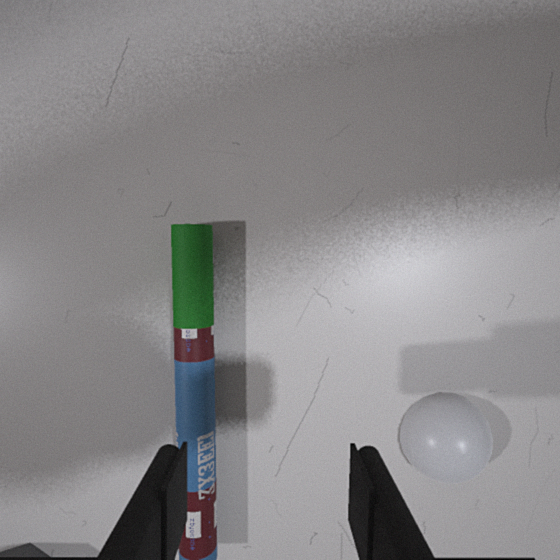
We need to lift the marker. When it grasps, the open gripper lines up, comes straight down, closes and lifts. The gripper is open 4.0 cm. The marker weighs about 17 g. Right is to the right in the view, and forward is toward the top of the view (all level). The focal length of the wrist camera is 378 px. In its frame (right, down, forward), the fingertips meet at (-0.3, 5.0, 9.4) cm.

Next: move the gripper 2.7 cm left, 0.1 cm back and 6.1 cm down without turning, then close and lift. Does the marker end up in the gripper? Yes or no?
Yes

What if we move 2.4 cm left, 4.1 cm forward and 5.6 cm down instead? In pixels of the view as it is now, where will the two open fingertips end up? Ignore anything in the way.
(156, 291) and (259, 293)

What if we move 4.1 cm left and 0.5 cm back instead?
(22, 500) and (185, 501)

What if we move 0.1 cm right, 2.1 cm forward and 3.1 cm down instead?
(211, 359) and (333, 360)

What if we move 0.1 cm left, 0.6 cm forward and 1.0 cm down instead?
(193, 438) and (338, 439)

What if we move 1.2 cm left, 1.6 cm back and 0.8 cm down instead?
(152, 517) and (299, 518)

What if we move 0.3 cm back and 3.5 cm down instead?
(210, 427) and (328, 428)
